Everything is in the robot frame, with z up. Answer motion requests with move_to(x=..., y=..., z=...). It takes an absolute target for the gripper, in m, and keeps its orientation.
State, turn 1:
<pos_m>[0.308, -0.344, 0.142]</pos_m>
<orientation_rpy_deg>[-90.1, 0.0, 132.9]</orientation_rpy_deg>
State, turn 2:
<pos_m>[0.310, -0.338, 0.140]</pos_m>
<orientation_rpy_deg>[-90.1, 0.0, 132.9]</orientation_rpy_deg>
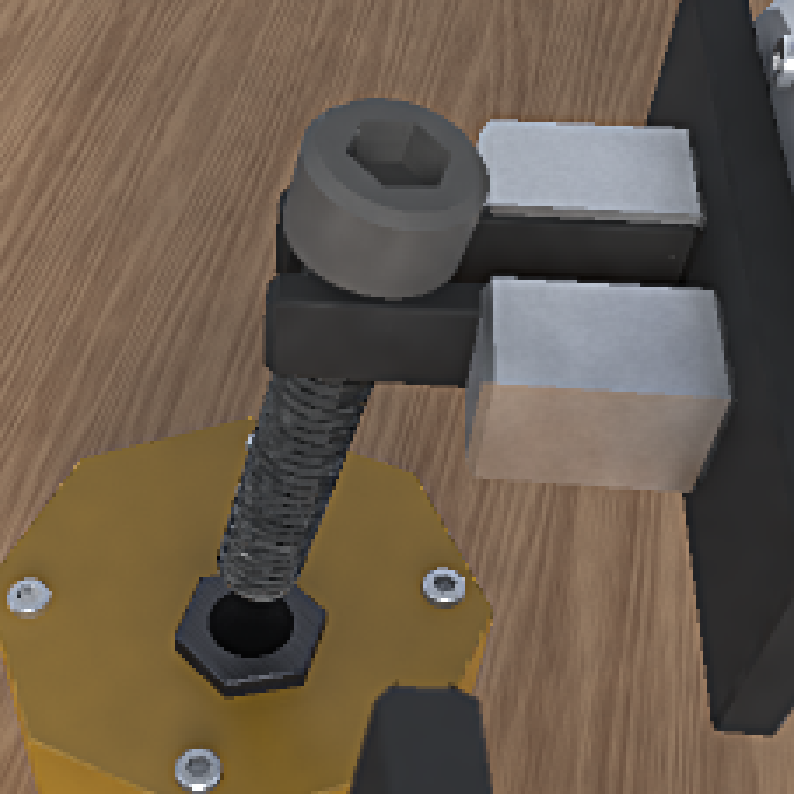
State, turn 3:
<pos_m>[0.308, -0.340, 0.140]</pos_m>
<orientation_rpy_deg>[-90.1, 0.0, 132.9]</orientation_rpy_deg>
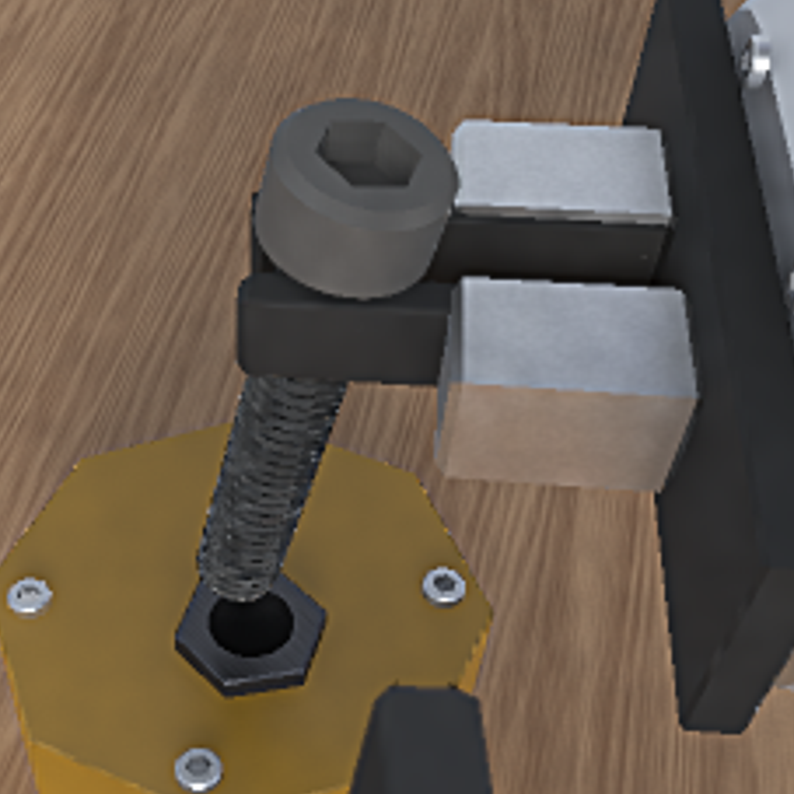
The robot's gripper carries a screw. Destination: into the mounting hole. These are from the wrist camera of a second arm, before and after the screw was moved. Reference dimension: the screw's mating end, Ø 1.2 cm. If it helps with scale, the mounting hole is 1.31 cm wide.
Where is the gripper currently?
[0.308, -0.340, 0.140]
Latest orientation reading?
[-90.1, 0.0, 132.9]
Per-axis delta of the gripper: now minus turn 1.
[0.000, 0.004, -0.002]
